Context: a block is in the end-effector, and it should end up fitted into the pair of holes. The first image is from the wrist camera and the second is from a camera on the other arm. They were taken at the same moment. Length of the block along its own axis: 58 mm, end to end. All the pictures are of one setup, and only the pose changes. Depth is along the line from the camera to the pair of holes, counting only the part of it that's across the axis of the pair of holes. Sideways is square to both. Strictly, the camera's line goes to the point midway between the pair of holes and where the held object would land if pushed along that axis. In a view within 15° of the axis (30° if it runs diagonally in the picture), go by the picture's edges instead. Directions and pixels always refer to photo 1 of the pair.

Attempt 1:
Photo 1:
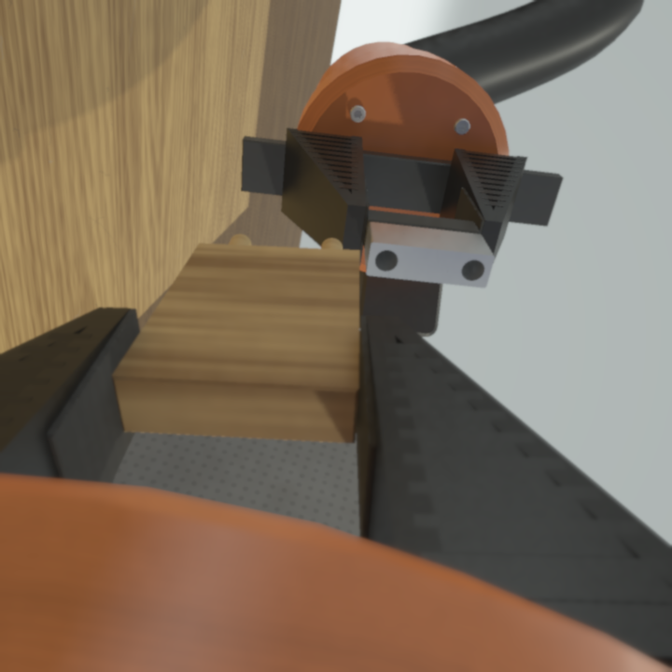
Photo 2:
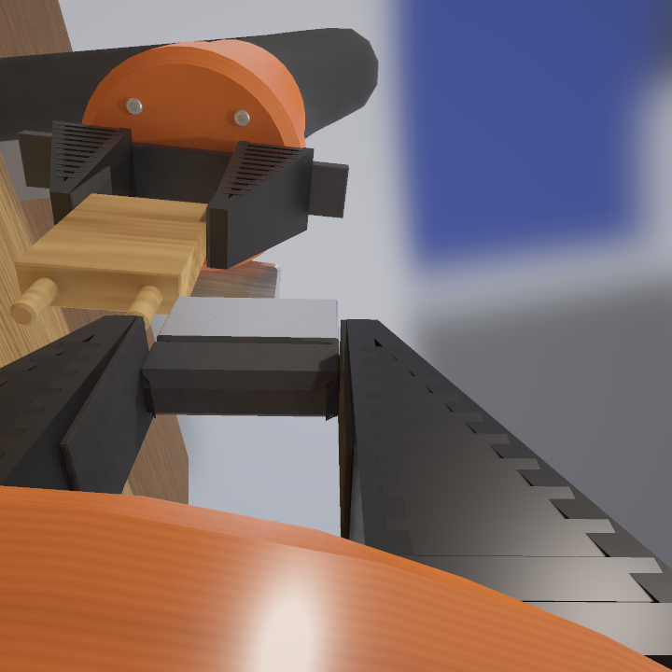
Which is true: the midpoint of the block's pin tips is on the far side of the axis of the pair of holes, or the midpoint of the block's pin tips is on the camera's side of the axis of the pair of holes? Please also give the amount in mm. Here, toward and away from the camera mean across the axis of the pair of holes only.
camera's side, 9 mm
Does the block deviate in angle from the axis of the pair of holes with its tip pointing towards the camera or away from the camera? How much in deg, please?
0°
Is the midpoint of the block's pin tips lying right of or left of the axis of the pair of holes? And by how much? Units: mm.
left, 32 mm
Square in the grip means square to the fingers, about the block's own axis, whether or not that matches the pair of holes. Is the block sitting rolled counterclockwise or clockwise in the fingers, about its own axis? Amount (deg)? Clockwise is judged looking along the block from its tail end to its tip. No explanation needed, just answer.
0°
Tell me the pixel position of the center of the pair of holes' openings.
(429, 265)
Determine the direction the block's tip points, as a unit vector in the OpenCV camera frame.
[0.04, -0.51, 0.86]
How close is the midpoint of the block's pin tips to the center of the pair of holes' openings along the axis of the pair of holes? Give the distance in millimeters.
2 mm

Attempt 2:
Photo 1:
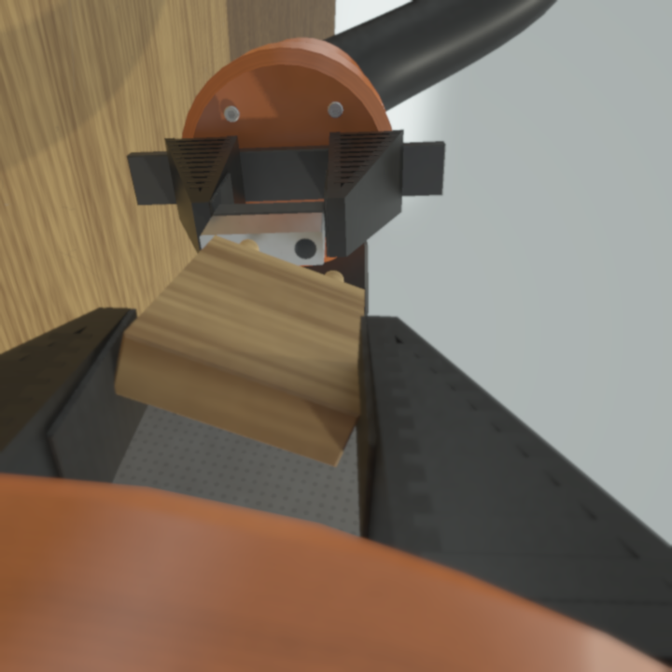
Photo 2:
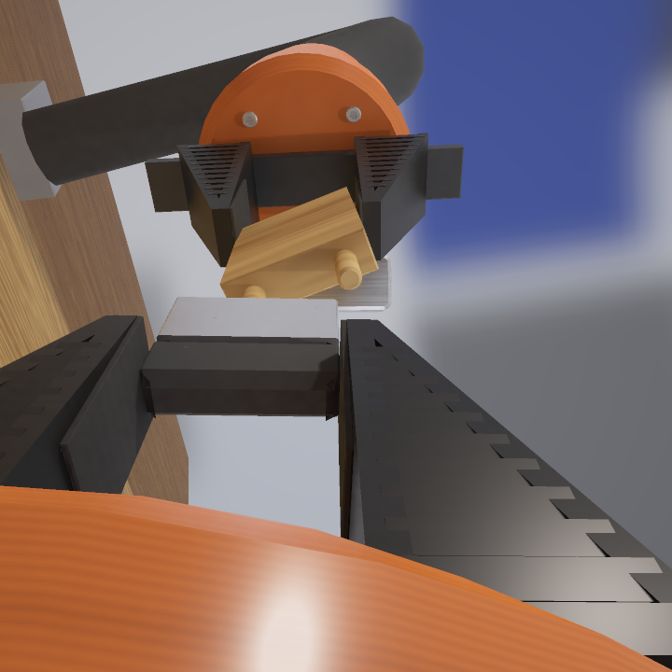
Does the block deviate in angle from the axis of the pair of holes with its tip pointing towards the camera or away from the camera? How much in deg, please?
away, 5°
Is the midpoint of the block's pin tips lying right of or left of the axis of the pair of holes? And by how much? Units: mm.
right, 7 mm
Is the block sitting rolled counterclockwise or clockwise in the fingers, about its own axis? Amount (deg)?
clockwise, 18°
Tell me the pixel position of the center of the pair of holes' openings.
(262, 250)
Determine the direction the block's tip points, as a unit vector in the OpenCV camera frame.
[0.06, -0.43, 0.90]
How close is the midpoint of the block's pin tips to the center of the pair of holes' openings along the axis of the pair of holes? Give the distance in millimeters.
6 mm

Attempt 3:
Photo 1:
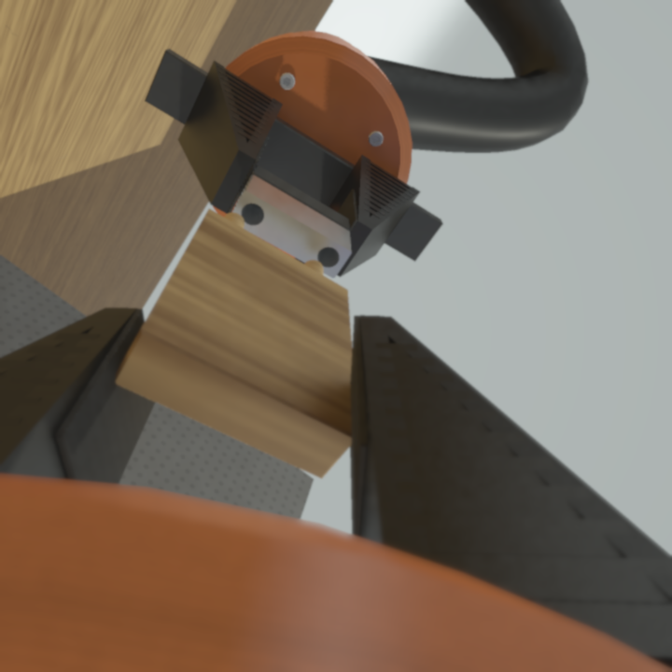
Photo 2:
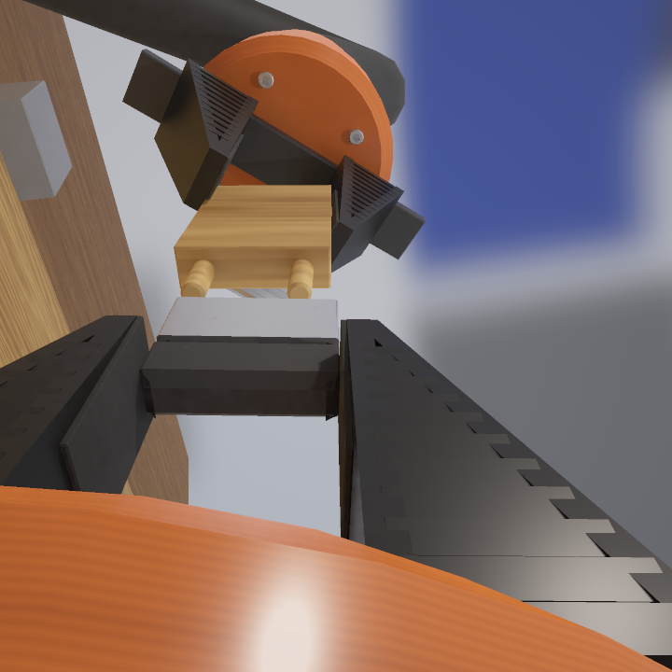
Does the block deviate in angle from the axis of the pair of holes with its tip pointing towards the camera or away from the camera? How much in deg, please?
0°
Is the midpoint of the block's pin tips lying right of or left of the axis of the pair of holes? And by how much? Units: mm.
left, 3 mm
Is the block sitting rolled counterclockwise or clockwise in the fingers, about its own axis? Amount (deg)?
clockwise, 31°
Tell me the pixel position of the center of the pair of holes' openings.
(291, 236)
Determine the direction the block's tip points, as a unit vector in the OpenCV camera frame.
[-0.01, -0.51, 0.86]
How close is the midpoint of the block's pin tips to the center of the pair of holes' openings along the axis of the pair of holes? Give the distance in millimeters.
7 mm

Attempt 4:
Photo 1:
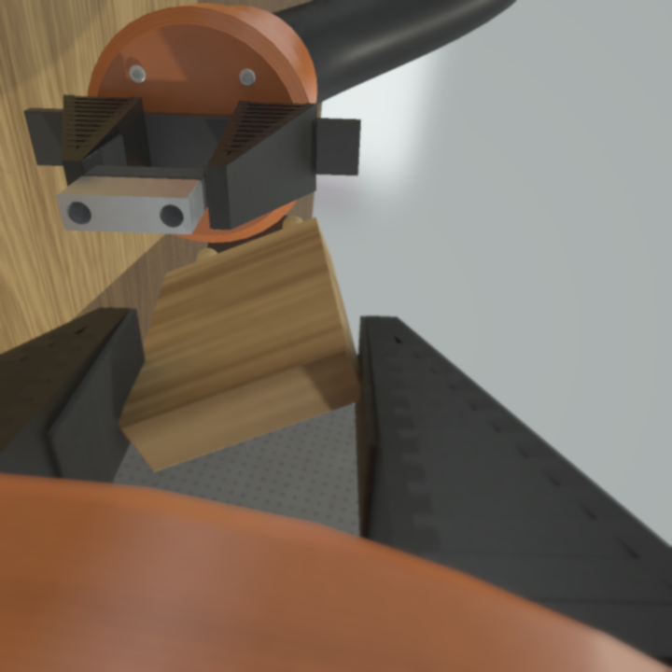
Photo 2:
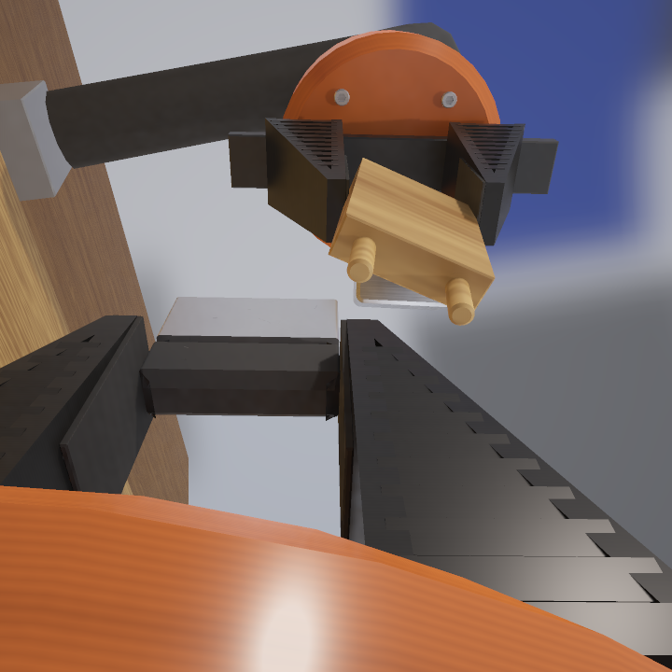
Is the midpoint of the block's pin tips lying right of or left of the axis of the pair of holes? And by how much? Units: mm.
right, 25 mm
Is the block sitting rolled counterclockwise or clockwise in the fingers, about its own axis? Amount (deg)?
counterclockwise, 21°
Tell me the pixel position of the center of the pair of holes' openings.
(125, 214)
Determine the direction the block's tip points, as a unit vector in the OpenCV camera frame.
[-0.11, -0.53, 0.84]
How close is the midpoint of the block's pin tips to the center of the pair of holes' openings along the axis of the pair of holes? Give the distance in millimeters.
2 mm
